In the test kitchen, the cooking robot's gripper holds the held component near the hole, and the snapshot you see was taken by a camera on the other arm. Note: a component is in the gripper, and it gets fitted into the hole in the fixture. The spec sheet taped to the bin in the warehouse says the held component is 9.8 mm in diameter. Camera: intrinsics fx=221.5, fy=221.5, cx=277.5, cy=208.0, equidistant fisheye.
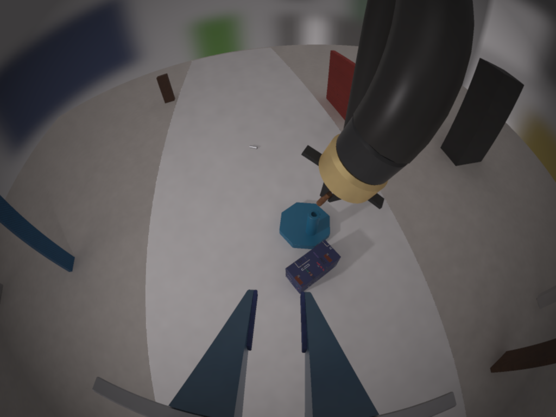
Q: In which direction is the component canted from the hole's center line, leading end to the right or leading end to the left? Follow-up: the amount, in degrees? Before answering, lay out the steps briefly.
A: Leading end at [319, 203]
30 mm back along its center line: [327, 194]
If it were straight, that would be at [321, 191]
The difference has a component of 6.7 px to the right
At about 0.69 px/mm, that's 6.7 / 0.69 = 9.7 mm
Its top leans asin(9.7 / 30) = 19° that way, so its leading end points to the left
=> 19° left
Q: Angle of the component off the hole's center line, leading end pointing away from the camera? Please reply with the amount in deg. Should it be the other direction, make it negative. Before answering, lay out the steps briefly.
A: Leading end at [319, 203]
30 mm back along its center line: [327, 194]
If it were straight, that would be at [321, 191]
The difference has a component of 1.7 px nearer to the camera
At about 0.53 px/mm, that's 1.7 / 0.53 = 3.2 mm
Its top leans asin(3.2 / 30) = 6° that way, so its leading end points further from the camera
=> 6
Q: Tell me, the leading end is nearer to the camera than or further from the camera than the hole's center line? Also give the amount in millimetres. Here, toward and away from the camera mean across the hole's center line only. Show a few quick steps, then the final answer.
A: Leading end at [319, 203], hole at [314, 214]
Gap along the axis ≈ 14.4 mm
Pushed straight in, it lands at [318, 208]
Its miss has a component of 6.0 px further from the camera
Scale that way ≈ 0.52 px/mm
Offset = 6.0 / 0.52 = 11.5 mm
=> 11.5 mm further
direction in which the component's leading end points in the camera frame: [-0.25, 0.40, 0.88]
